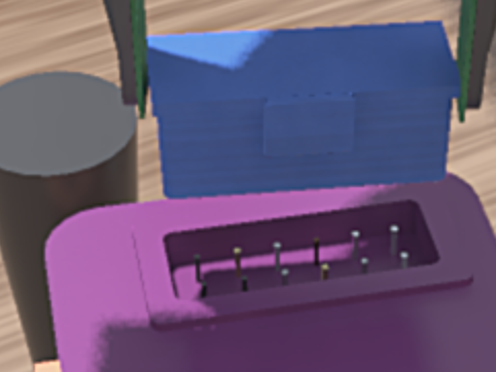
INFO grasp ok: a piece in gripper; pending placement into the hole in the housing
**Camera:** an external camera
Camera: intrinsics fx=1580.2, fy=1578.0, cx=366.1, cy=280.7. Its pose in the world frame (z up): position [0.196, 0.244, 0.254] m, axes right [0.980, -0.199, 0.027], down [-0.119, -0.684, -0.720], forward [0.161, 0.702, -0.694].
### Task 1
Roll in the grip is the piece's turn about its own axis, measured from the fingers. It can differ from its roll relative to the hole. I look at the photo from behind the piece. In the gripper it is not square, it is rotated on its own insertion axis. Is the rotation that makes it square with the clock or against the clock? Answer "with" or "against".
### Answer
with

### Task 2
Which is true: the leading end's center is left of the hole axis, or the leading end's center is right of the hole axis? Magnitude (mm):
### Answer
0.0 mm

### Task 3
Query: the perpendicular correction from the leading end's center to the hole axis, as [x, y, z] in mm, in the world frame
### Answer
[0.0, 0.0, 0.0]

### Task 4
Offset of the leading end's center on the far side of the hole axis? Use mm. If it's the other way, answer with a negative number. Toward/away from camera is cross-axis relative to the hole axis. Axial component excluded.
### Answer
0.0

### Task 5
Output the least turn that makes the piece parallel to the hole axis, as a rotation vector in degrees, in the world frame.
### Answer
[0, -1, 0]

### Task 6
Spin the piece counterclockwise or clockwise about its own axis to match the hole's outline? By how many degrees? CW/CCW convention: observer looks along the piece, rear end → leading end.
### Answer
counterclockwise, 5 degrees
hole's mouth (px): [300, 248]
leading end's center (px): [300, 158]
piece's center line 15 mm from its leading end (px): [302, 71]
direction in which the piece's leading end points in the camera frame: [-0.04, 0.72, 0.69]

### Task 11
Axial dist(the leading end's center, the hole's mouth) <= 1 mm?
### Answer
no
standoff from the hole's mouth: 17.1 mm
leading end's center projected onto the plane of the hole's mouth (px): [301, 248]
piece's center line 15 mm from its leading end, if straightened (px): [300, 71]
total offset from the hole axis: 0.0 mm
